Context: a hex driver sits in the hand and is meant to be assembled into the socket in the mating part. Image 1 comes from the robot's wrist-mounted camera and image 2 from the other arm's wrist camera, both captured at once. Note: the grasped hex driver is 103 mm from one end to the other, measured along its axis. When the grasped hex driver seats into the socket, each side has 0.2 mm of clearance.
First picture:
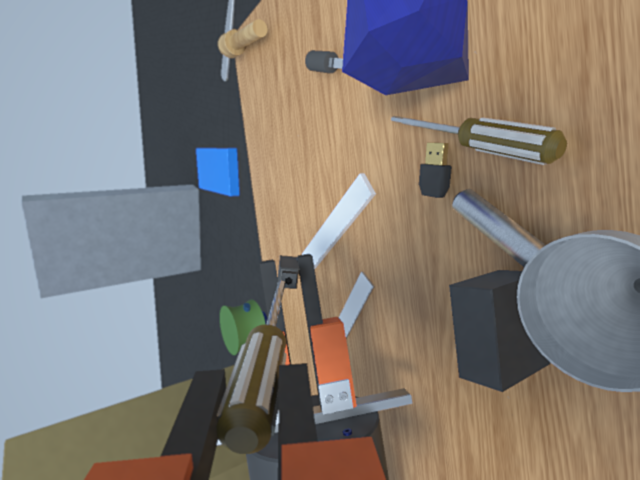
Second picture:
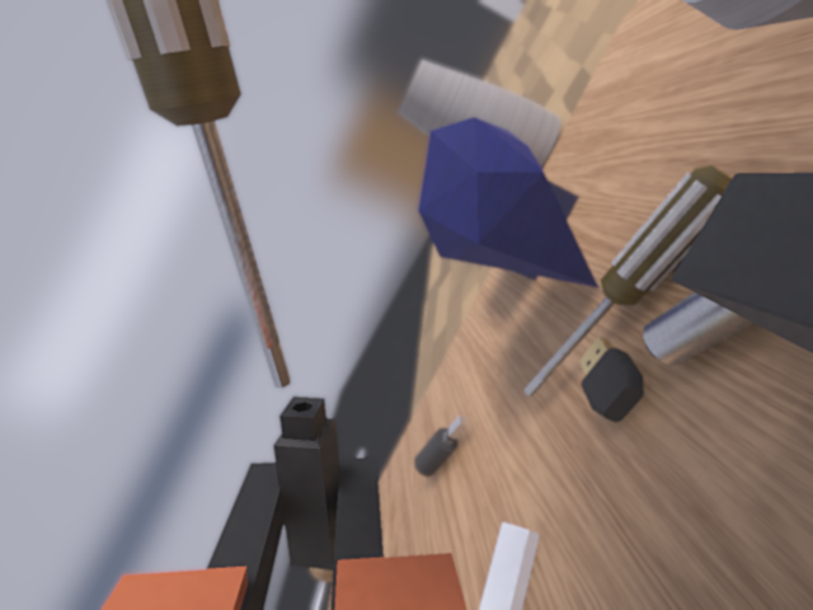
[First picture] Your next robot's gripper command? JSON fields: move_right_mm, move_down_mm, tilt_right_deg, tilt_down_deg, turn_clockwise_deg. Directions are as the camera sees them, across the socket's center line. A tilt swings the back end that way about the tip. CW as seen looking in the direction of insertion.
{"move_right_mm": 3.6, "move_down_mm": 0.1, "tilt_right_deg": 6, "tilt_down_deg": -7, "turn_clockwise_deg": 17}
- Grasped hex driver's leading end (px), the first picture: (281, 283)
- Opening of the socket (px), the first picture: (288, 281)
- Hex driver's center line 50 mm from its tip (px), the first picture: (268, 334)
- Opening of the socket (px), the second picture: (302, 406)
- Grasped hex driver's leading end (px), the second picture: (283, 384)
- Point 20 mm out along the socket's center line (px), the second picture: (292, 319)
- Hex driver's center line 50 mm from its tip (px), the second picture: (207, 137)
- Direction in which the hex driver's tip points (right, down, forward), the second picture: [0.14, 0.88, 0.45]
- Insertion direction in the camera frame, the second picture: [0.03, 0.94, 0.35]
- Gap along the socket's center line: 5.3 mm
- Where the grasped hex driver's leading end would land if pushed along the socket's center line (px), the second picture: (286, 406)
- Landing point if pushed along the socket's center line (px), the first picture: (281, 281)

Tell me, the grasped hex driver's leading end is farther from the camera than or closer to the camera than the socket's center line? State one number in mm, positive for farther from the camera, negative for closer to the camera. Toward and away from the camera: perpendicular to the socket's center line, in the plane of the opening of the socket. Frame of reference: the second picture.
+1.2

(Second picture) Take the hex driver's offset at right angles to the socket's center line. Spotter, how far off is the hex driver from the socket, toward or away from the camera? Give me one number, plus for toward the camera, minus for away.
-1.2 mm

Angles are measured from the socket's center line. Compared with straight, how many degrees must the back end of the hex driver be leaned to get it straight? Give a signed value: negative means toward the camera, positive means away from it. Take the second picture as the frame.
+5.0°

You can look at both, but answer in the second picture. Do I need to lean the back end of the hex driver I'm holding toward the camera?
No.
